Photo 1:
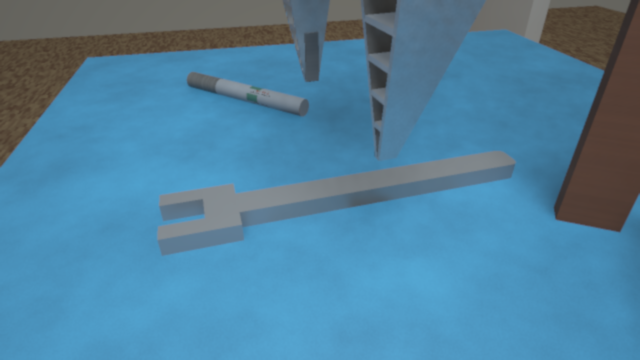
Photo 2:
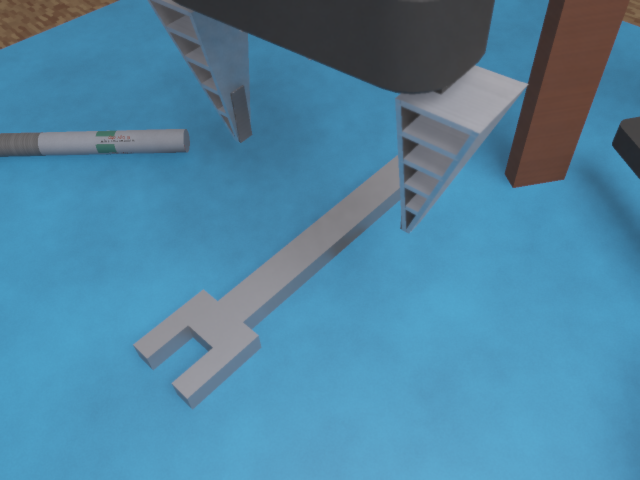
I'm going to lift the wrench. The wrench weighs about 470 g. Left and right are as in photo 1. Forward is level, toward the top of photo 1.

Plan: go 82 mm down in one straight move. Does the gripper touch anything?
Yes
